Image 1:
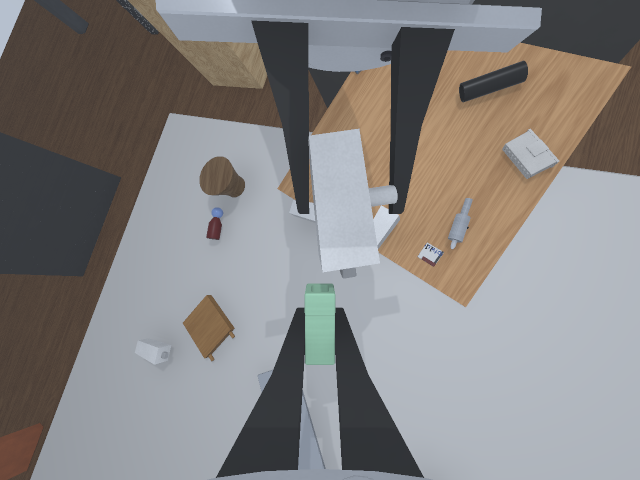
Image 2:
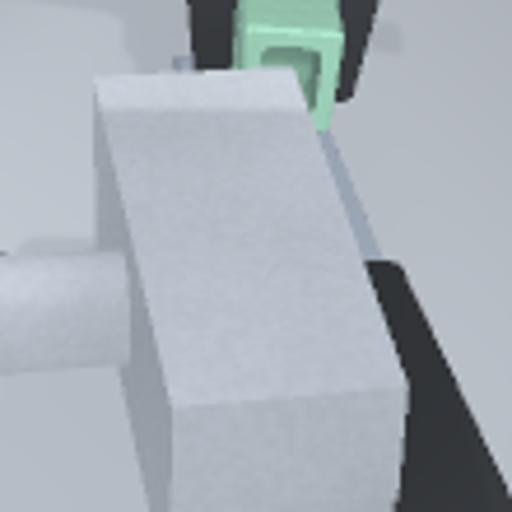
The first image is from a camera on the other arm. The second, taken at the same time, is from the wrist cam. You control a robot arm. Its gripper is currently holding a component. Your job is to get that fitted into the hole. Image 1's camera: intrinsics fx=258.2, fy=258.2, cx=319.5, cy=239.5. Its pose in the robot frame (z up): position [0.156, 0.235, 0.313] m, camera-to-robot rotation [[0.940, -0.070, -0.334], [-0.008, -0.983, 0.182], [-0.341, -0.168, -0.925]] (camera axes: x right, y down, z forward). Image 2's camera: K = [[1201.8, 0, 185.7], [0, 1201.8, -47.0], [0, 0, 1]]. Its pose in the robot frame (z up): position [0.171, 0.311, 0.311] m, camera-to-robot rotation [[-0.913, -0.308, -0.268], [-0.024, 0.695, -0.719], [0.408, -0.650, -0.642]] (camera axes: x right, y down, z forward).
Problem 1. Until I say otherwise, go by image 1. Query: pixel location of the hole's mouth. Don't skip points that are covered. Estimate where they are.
(320, 288)

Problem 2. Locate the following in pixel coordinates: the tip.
(348, 274)

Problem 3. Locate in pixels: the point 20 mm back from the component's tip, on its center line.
(341, 218)

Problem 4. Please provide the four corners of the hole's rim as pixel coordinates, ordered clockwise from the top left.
(311, 284), (328, 284), (329, 292), (310, 292)

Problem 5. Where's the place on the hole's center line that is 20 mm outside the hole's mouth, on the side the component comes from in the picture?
(320, 228)

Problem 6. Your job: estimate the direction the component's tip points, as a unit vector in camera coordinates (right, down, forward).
[0.14, 0.96, 0.24]

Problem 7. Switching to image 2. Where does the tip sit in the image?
(183, 137)

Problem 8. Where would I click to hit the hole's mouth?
(288, 82)

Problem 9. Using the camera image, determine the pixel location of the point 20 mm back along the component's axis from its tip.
(217, 256)

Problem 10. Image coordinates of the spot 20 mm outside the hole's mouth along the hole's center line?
(304, 214)

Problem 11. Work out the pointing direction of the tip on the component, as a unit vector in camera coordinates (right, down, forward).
[-0.14, -0.35, 0.93]

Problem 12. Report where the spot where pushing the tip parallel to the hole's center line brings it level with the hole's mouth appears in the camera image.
(184, 115)

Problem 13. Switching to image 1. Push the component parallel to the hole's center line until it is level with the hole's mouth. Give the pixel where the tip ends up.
(347, 284)

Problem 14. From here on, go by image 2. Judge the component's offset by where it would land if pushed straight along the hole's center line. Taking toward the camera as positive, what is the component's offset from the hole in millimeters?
-3.3 mm

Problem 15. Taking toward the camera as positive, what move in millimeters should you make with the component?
3.3 mm

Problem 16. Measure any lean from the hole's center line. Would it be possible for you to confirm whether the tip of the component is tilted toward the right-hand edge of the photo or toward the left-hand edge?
It is tilted toward the left-hand edge.

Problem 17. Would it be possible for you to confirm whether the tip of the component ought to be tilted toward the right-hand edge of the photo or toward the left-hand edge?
It ought to be tilted toward the right-hand edge.

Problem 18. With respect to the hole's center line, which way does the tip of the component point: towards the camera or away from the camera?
away

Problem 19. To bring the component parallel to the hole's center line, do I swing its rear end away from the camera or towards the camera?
away
